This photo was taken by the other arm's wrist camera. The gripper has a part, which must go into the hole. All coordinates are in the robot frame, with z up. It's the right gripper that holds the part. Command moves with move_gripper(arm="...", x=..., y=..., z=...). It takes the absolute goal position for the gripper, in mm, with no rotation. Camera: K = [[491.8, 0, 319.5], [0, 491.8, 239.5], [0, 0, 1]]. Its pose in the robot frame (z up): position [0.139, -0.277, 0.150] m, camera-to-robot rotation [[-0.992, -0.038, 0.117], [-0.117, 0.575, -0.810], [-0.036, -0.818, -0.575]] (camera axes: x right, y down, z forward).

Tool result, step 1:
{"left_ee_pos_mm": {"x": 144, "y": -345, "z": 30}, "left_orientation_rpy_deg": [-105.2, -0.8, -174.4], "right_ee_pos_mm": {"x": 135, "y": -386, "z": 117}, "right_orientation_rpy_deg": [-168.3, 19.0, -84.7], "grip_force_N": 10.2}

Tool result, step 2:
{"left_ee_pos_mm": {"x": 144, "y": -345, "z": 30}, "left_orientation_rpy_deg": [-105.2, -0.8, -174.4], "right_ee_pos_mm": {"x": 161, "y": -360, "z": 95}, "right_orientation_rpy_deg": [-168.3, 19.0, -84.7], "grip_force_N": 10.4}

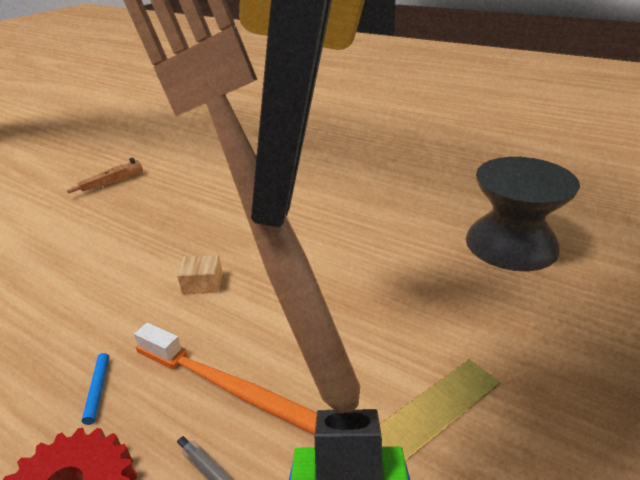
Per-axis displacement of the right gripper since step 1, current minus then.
{"x": 26, "y": 26, "z": -22}
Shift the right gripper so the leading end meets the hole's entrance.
move_gripper(arm="right", x=161, y=-360, z=90)
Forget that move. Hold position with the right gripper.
move_gripper(arm="right", x=161, y=-360, z=95)
